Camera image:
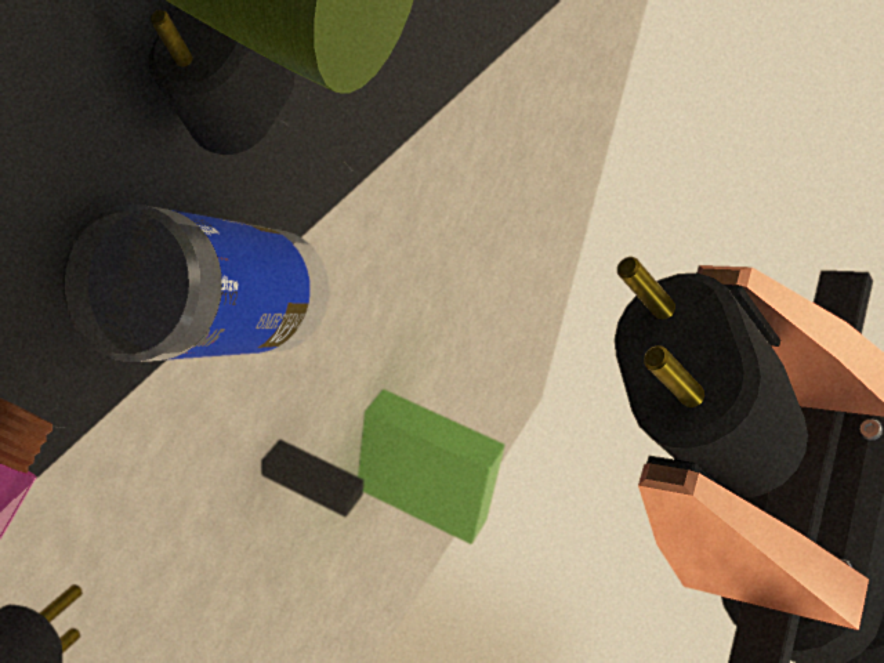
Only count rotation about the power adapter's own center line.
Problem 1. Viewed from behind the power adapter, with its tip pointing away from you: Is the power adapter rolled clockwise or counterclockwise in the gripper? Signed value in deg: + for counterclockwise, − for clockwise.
-31.4

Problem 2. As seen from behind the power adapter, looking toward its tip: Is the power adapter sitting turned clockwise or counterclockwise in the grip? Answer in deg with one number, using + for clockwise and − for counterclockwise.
31.4

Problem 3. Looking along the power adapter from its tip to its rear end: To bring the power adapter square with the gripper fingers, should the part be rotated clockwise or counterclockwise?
Clockwise
